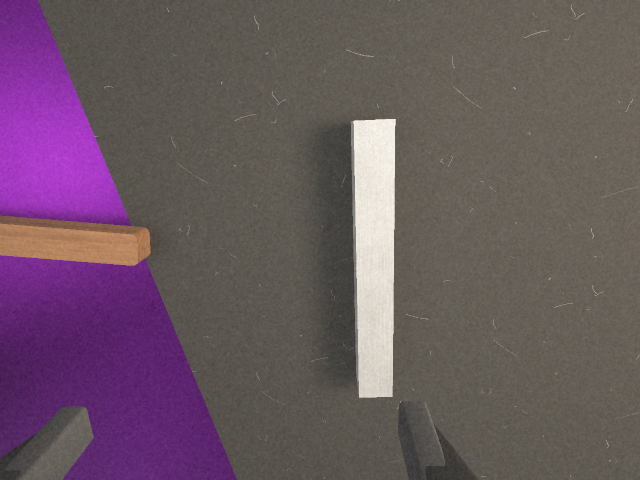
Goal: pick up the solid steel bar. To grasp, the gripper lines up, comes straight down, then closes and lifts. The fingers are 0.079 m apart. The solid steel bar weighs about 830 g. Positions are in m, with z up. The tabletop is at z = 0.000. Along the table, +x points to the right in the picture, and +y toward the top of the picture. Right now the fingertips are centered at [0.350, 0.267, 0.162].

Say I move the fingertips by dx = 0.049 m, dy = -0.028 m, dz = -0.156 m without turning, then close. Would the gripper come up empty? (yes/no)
no

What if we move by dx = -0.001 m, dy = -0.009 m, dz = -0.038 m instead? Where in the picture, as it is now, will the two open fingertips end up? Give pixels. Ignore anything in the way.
[156, 365] and [375, 361]

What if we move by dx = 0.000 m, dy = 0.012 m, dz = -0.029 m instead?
[137, 324] and [384, 319]

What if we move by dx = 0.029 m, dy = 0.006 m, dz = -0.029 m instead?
[228, 342] and [472, 338]

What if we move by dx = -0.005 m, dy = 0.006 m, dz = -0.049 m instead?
[153, 311] and [362, 307]

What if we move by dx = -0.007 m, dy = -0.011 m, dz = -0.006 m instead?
[85, 437] and [366, 434]

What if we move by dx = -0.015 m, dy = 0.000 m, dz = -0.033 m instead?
[105, 349] and [335, 345]

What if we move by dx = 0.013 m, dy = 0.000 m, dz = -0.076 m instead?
[220, 297] and [396, 293]

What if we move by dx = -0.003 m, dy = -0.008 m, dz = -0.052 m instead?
[165, 340] and [365, 336]
